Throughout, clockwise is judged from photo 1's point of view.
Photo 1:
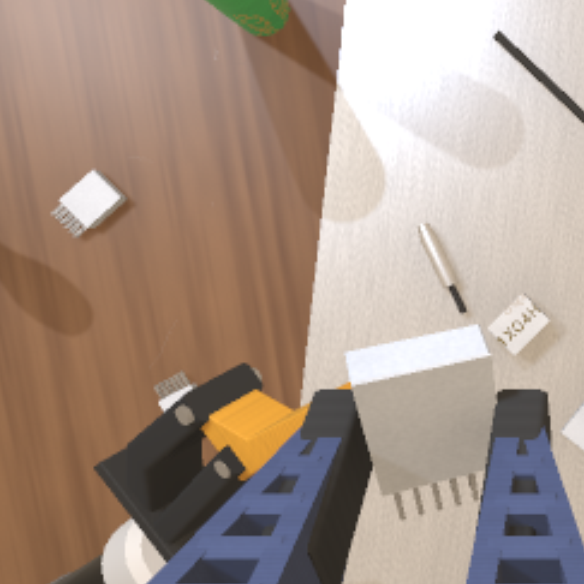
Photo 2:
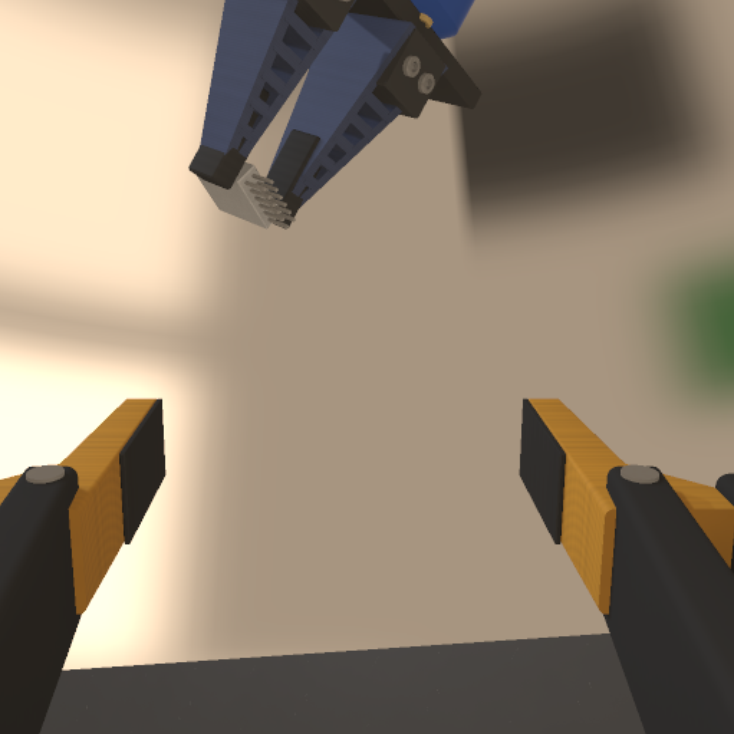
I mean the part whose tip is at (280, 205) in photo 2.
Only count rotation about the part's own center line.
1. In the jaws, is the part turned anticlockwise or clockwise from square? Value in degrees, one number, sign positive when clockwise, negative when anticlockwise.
-20
